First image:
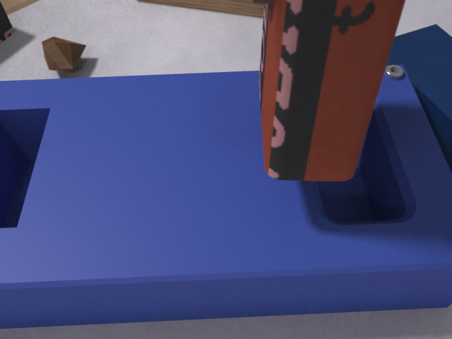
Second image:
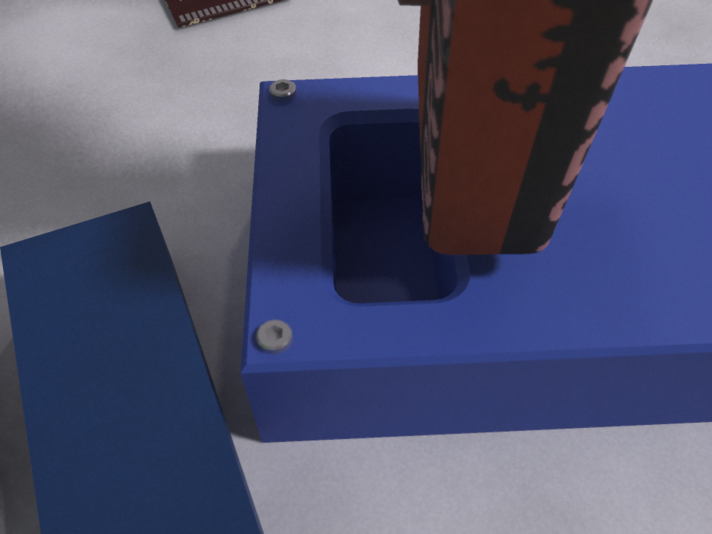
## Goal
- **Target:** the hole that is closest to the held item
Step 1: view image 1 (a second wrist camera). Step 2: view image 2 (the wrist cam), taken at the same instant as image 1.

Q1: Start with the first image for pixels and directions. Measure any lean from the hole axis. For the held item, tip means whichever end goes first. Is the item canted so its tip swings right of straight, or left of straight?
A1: Right

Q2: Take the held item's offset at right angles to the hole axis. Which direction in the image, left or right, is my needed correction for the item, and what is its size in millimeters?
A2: Right, 14.8 mm

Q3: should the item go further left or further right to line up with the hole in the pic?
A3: further right

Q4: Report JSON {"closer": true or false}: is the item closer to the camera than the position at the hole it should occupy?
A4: {"closer": true}

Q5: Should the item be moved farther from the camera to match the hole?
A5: Yes

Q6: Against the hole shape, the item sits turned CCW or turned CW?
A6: CW

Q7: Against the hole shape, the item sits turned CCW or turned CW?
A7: CW

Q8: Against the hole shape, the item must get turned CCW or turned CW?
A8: CCW

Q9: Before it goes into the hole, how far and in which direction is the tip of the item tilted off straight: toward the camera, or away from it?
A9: 10° toward the camera

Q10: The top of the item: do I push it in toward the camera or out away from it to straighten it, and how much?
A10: In toward the camera, 10 degrees
